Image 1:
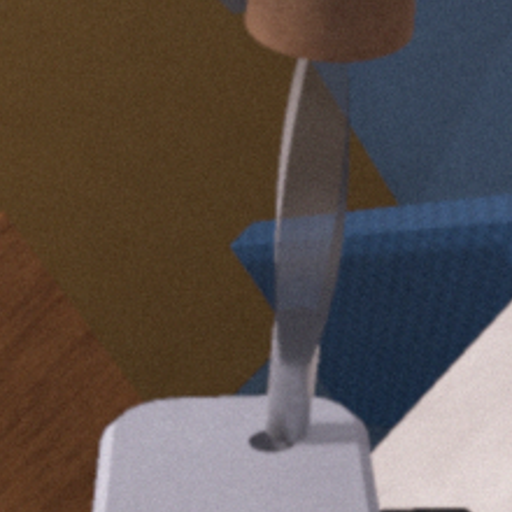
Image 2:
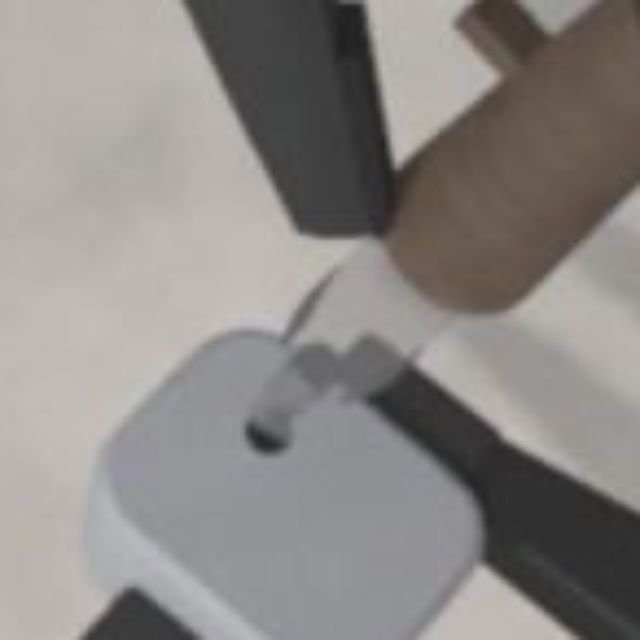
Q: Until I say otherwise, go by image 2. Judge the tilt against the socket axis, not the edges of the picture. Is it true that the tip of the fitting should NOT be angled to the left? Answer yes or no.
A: yes

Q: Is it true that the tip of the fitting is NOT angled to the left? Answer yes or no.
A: no

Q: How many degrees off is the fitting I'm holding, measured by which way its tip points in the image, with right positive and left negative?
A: -10.9°

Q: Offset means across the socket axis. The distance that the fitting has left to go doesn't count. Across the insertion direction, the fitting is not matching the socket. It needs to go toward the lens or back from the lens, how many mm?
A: Toward the lens, 1.5 mm.

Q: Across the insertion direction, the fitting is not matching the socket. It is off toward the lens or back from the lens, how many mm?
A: Back from the lens, 1.5 mm.
